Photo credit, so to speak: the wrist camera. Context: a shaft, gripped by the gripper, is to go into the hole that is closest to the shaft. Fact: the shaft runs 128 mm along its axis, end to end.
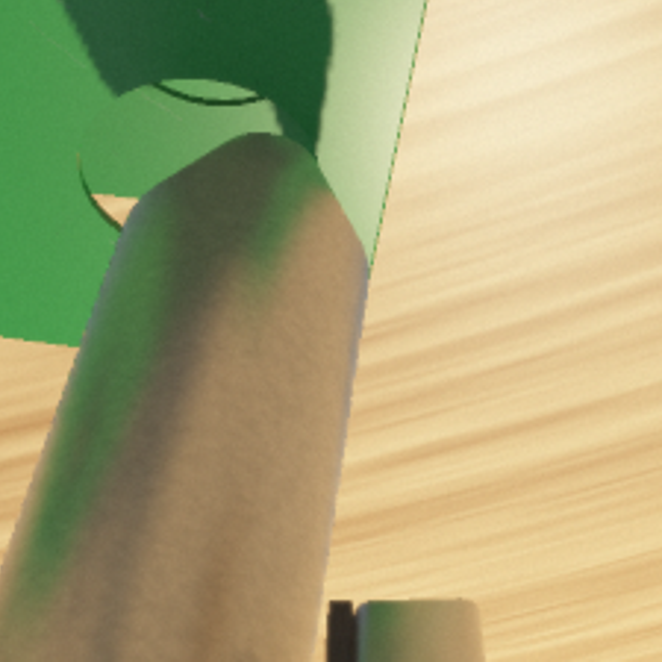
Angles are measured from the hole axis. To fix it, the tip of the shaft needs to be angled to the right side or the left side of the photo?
It needs to be angled to the left side.
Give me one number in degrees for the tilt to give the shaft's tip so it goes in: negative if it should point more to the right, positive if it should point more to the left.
+7°
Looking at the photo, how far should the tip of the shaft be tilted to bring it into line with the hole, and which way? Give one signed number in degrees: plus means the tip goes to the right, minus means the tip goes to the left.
-7°
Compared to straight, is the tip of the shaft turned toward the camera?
No
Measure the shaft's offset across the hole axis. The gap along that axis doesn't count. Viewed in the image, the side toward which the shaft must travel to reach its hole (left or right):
Left
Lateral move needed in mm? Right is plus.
-8 mm
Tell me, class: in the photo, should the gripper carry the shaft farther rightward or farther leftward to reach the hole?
It should carry it farther leftward.
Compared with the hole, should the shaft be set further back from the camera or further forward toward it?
Further back
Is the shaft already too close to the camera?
Yes
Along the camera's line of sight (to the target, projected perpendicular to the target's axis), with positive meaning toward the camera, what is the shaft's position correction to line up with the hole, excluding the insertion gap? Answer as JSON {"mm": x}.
{"mm": -3}
